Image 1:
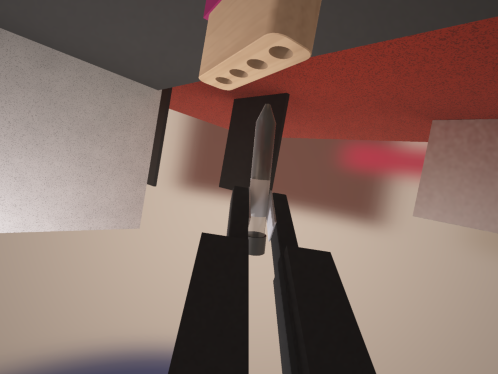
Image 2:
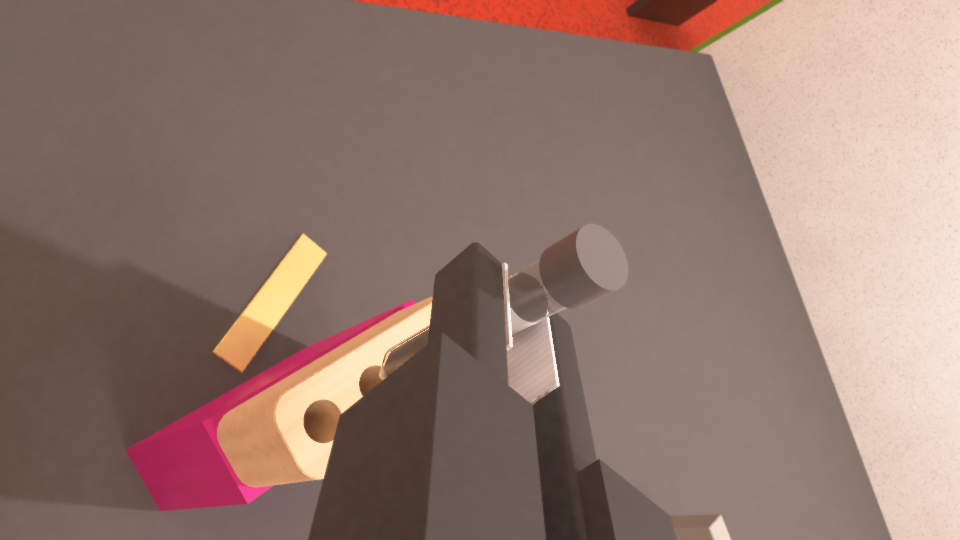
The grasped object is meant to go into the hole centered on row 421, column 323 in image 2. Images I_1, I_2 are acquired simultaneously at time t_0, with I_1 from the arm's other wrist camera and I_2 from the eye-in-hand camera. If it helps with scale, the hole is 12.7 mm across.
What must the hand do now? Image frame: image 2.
Swing the grasped object's rear end 6° toward the bottom of the picture, pivoting on its tip. Move the grasped object 7.6 mm toward the bottom of the picture and 8.9 mm nearer to the camera. Then guide it straight in.
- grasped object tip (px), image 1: (267, 104)
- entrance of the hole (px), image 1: (280, 52)
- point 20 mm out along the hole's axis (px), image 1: (273, 92)
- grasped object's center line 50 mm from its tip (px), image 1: (259, 192)
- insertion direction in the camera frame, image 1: [0.18, -0.98, -0.04]
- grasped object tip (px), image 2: (383, 375)
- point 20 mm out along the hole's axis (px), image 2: (357, 412)
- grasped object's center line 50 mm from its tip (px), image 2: (490, 317)
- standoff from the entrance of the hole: 23.3 mm
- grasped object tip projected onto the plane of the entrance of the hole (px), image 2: (343, 388)
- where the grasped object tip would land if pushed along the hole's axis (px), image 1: (275, 62)

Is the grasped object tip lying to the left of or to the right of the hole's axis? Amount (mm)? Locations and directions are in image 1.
left, 2.0 mm
